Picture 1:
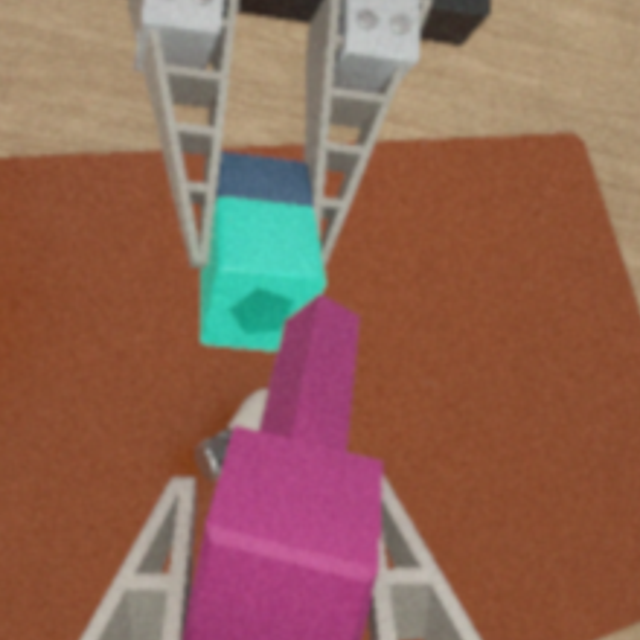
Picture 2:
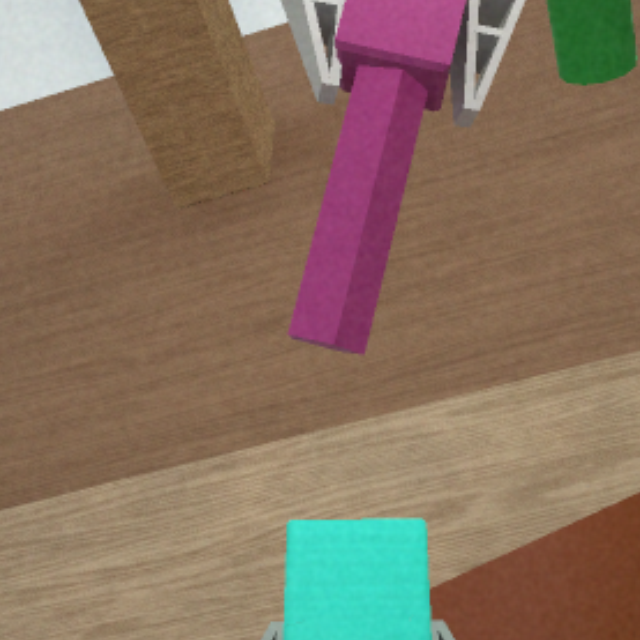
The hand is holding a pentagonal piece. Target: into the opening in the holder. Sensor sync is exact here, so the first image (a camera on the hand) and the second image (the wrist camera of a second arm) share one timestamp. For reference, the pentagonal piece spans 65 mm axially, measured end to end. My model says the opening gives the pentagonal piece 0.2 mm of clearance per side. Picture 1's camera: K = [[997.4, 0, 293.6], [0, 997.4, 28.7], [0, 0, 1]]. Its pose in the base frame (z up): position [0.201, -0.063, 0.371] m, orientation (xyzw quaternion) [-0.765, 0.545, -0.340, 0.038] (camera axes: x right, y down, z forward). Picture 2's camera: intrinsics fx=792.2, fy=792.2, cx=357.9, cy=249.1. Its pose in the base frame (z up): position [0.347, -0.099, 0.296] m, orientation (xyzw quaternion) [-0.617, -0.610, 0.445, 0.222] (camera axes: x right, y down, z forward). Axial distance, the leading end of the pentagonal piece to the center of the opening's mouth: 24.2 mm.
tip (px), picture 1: x=323, y=329
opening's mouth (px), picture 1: x=262, y=312
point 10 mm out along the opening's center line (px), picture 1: x=265, y=351
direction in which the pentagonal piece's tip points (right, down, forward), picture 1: [0.11, -0.19, 0.98]
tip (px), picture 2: x=323, y=344
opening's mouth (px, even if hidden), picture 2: x=356, y=529
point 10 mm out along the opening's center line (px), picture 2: x=356, y=467
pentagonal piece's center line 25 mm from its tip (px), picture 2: x=361, y=193
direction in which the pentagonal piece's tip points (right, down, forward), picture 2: [-0.24, 0.95, -0.19]
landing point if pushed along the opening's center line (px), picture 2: x=321, y=506
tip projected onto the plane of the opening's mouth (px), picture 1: x=310, y=233

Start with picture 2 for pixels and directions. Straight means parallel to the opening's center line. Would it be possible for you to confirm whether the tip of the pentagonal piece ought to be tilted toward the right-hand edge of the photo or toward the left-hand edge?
It ought to be tilted toward the right-hand edge.

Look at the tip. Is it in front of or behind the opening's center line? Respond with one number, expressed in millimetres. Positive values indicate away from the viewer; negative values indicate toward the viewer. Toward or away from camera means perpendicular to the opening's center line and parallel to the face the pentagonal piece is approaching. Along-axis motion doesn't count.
-21

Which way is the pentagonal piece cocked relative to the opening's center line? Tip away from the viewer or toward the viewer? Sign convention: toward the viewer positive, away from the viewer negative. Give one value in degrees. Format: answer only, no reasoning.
-17

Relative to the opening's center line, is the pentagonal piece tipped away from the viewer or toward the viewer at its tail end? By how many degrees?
toward, 17°

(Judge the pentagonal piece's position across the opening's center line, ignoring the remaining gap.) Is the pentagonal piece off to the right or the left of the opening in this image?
The left

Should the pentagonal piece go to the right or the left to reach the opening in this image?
The right

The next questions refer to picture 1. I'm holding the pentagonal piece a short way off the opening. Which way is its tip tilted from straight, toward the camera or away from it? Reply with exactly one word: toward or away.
away

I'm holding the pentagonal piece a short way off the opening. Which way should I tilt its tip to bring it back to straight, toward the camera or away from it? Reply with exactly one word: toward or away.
toward
